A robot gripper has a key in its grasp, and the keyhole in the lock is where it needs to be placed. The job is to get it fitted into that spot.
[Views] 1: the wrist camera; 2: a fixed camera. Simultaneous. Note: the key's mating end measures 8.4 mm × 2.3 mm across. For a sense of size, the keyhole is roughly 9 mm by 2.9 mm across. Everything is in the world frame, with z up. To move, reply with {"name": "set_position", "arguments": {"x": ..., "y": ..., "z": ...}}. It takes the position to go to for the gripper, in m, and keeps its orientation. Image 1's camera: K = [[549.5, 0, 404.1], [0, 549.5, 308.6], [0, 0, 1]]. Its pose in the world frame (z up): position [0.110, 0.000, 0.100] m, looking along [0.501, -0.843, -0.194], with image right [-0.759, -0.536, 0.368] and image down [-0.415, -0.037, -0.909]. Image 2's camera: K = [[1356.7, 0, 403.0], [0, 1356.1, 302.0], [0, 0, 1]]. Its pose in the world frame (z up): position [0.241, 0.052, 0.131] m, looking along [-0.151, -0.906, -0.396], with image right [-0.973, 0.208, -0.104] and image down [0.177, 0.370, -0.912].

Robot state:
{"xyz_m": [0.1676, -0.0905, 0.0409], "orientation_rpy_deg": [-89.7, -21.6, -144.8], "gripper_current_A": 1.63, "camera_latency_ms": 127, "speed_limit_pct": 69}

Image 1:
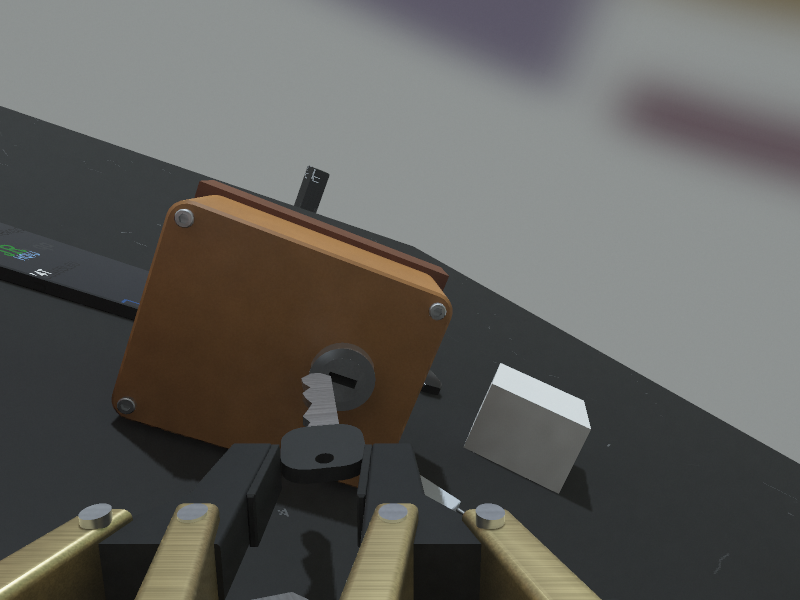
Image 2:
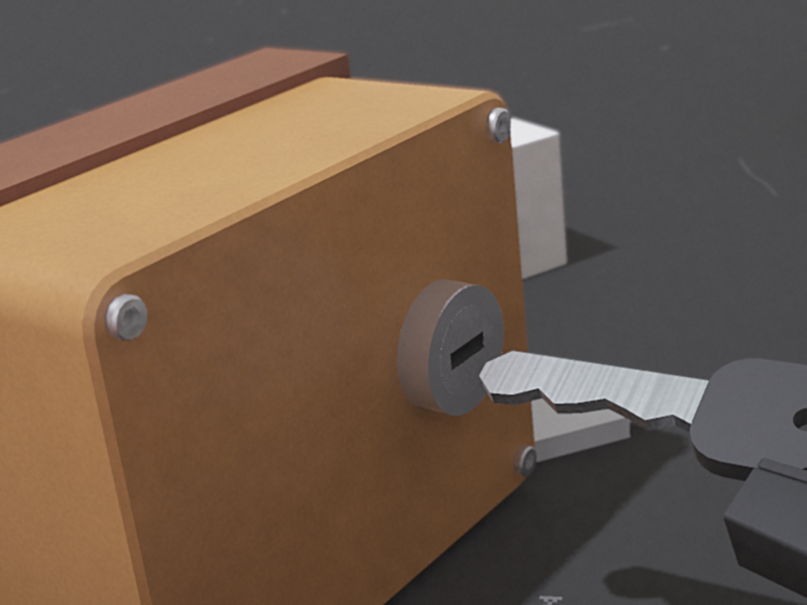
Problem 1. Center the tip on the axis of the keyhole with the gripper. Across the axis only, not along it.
{"name": "set_position", "arguments": {"x": 0.1610, "y": -0.0962, "z": 0.0390}}
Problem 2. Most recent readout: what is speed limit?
69%
